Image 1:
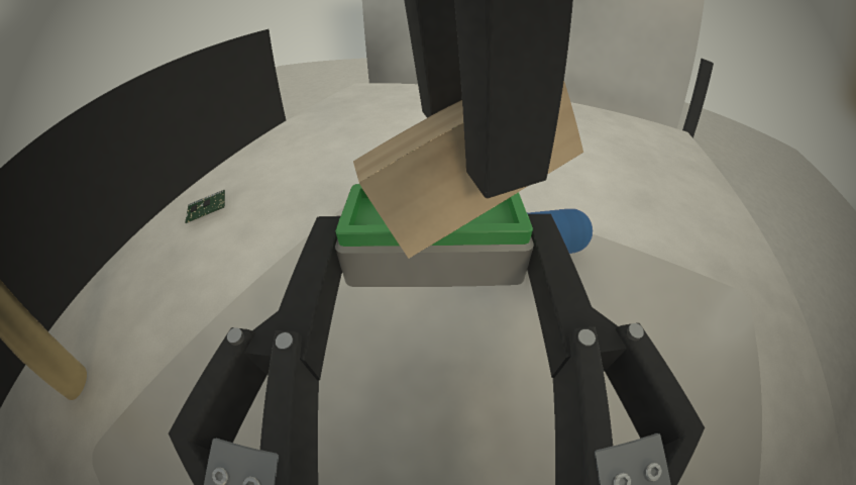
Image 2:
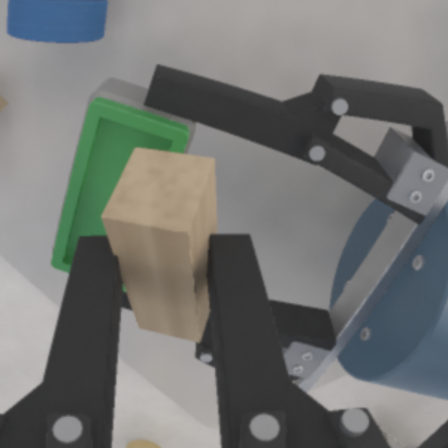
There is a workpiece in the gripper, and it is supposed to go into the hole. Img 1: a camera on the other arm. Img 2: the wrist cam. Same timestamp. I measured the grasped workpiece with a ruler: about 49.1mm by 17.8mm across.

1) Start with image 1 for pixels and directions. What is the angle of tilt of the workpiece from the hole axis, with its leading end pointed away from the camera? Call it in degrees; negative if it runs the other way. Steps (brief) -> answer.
If it were straight, the workpiece would be seen about 58° from end-on
It's seen about 61° from end-on
Its rear end leans 61 - 58 = 3° further from the camera, so its leading end points nearer to the camera
Answer: -3
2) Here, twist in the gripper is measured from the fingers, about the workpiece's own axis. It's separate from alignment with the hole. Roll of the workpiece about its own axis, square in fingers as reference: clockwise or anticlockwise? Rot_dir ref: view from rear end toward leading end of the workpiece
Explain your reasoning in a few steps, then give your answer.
Across its leading end, its midline runs from [400, 240] to [562, 144]
Square in the fingers, that would run from [398, 235] to [567, 146]
So it's rolled about 6° anticlockwise
Answer: anticlockwise
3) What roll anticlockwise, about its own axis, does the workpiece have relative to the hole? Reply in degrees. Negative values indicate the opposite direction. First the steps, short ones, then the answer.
Across its leading end, its midline runs from [400, 240] to [562, 144]
Matched to the hole, that would run from [398, 223] to [578, 154]
So it's rolled about 20° anticlockwise
Answer: 20
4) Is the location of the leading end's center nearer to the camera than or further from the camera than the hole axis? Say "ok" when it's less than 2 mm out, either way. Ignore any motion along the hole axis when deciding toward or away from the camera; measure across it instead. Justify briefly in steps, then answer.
Image 1: leading end at [486, 188], hole at [433, 203]
Image 2: leading end at [183, 223], hole at [111, 207]
Let g be the gap along the axis, d the offset away from image 1's camera, and s the offset to the right in image 1
s ≈ 14.6 mm
In image 1 it looks 3.7 mm out along the axis: 0.82 g + 0.57 d - 0.05 s = 3.7
In image 2 it looks 18.1 mm across the axis (right is positive): -1.0 d - 0.01 s = 18.1
Solving: g = 18.1 mm, d = -18.2 mm
Answer: nearer
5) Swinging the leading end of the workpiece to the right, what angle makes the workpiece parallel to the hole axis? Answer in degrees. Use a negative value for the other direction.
-25
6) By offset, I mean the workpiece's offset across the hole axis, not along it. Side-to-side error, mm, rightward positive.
14.6 mm
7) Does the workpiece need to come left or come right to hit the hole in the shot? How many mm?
Left, 14.6 mm
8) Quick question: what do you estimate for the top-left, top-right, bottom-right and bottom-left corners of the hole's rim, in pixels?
[360, 188], [507, 186], [519, 223], [348, 225]
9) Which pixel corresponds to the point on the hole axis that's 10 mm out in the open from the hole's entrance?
[433, 177]
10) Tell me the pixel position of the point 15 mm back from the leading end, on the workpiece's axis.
[462, 135]
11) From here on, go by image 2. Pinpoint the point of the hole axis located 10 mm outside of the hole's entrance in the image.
[104, 224]
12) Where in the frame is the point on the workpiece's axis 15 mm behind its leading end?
[165, 271]
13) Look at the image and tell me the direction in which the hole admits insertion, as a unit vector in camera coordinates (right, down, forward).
[0.14, -0.57, 0.81]
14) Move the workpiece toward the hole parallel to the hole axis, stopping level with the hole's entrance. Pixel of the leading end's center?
[187, 191]
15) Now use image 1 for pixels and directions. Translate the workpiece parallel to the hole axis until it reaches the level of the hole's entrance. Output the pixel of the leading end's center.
[480, 243]
